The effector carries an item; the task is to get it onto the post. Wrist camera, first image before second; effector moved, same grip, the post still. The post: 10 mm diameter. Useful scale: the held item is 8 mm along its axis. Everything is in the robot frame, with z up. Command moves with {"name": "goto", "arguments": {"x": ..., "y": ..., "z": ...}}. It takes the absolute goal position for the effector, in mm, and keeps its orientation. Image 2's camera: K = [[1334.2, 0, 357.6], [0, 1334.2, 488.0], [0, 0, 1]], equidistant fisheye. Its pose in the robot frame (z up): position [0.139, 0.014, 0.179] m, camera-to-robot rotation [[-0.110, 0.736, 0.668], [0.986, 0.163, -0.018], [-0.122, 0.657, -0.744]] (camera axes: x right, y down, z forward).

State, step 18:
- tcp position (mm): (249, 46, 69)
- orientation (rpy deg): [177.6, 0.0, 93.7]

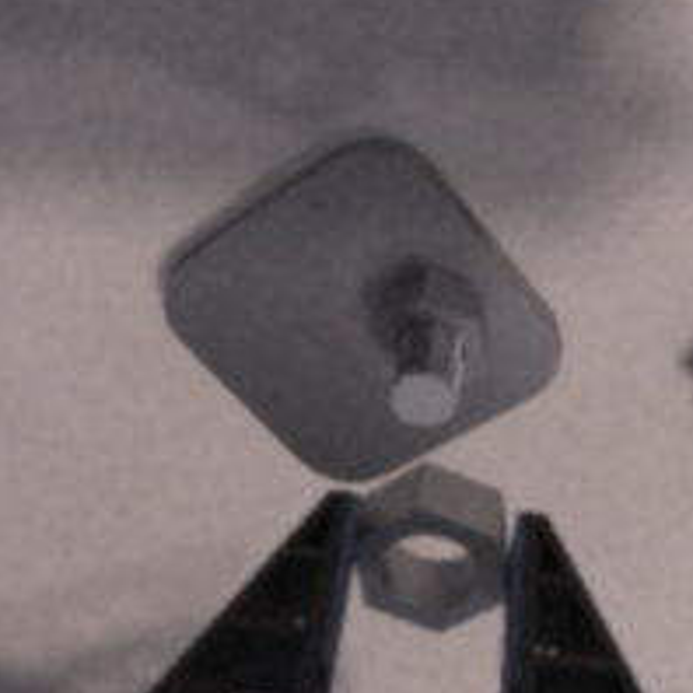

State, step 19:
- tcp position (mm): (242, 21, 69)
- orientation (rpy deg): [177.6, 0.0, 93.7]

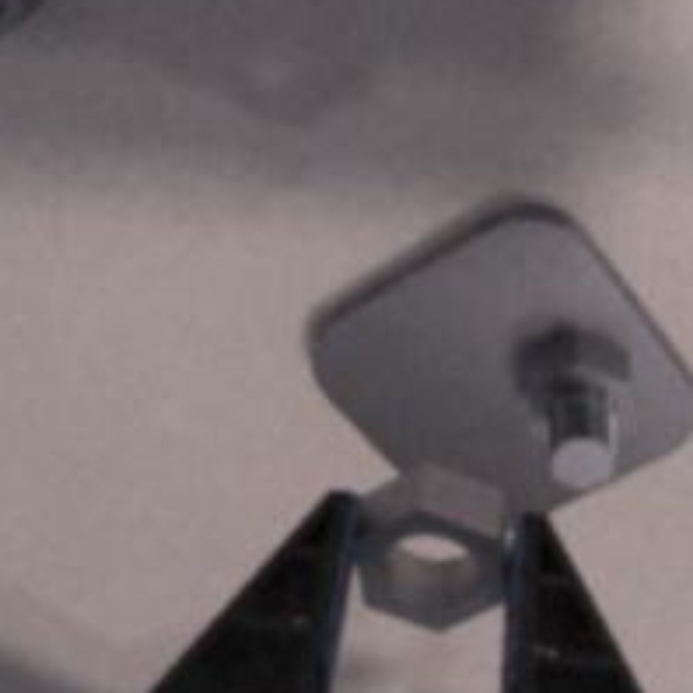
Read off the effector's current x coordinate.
242
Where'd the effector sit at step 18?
(249, 46, 69)
